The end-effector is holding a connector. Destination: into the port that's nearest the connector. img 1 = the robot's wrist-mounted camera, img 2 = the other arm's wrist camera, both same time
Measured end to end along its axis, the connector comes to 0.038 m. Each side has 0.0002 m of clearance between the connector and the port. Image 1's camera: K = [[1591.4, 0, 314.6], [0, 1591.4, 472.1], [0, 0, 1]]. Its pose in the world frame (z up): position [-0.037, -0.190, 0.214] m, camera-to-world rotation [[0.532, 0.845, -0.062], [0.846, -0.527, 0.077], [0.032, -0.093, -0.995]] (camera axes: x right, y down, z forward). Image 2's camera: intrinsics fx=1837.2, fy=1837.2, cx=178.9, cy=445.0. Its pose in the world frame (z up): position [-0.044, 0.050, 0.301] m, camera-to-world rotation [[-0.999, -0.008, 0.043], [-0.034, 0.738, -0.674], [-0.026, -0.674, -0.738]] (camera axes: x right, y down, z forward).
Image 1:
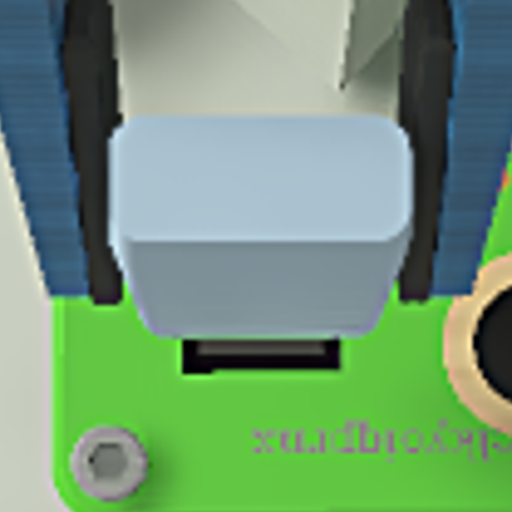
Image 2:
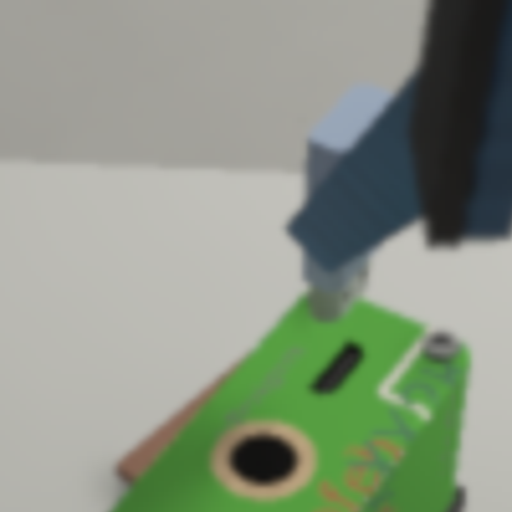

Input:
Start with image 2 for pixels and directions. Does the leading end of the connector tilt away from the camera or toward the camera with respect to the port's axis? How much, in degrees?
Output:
0.1 degrees away

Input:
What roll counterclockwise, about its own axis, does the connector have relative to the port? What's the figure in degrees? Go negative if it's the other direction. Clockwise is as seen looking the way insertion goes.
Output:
0.0

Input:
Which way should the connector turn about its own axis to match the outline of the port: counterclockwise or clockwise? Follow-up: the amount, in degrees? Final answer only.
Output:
0.0 degrees
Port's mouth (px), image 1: (261, 346)
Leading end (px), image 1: (260, 311)
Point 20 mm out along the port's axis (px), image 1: (261, 301)
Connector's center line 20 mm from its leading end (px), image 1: (260, 253)
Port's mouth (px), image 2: (339, 369)
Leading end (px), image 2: (342, 299)
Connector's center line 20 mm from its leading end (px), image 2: (347, 207)
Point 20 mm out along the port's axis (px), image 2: (343, 284)
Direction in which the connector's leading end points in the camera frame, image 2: [0.03, 0.67, 0.74]
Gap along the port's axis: 16.6 mm
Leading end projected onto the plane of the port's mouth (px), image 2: (338, 369)
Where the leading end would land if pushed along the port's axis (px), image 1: (261, 347)
